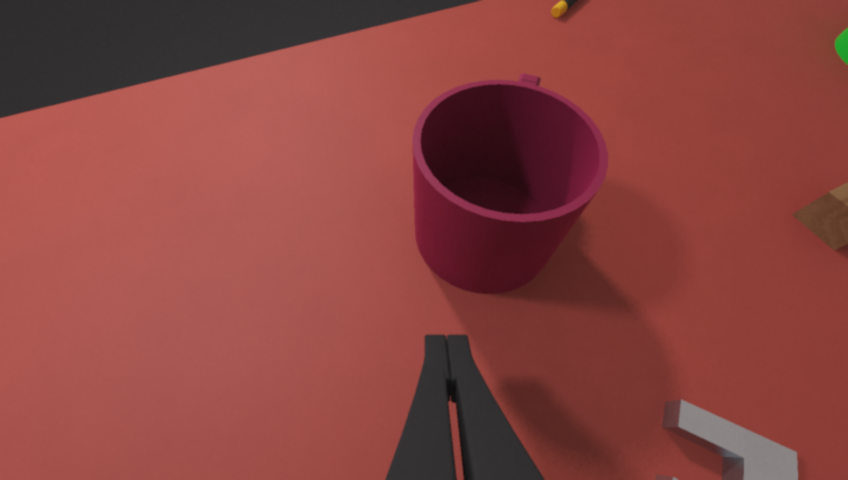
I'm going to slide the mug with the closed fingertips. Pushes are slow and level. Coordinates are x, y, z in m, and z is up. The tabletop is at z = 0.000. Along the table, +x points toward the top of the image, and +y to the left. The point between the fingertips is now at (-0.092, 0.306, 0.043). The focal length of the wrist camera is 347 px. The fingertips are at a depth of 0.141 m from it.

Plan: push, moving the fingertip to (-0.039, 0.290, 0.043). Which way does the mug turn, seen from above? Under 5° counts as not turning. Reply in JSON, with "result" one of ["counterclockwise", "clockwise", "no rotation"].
{"result": "no rotation"}
